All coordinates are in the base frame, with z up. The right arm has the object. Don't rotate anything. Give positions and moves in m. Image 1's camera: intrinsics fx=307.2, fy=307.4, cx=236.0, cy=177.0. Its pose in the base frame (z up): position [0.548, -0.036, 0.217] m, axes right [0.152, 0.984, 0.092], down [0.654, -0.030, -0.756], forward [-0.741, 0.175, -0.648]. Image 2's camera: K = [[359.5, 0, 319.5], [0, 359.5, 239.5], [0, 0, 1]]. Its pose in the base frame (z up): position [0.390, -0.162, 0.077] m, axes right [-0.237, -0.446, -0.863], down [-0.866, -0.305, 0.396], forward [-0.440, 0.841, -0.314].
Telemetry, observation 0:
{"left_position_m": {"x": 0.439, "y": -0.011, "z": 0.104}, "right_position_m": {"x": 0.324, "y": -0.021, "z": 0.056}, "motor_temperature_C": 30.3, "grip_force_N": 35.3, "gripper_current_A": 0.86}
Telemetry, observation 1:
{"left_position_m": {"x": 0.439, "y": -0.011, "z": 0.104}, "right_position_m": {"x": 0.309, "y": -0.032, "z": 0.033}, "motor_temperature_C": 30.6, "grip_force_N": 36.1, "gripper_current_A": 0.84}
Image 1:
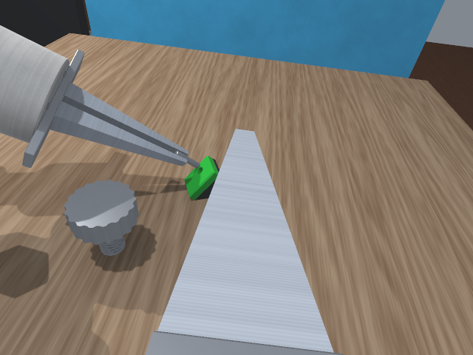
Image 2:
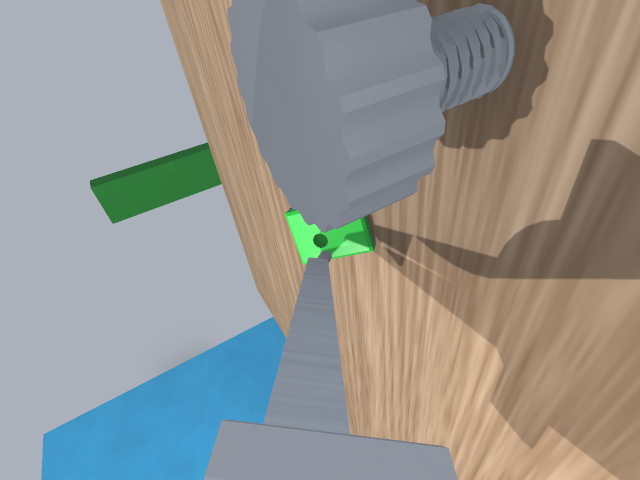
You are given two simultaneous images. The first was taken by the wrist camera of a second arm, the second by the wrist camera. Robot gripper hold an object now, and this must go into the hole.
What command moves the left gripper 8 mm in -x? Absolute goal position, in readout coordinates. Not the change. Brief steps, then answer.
Now at {"x": 0.439, "y": -0.011, "z": 0.104}
Move by {"x": -0.008, "y": 0.000, "z": 0.000}
x: 0.439 - 0.008 = 0.431
y: -0.011 + 0.000 = -0.011
z: 0.104 + 0.000 = 0.104
Final answer: {"x": 0.431, "y": -0.011, "z": 0.104}
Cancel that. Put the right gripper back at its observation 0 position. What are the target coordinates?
{"x": 0.324, "y": -0.021, "z": 0.056}
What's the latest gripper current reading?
0.84 A
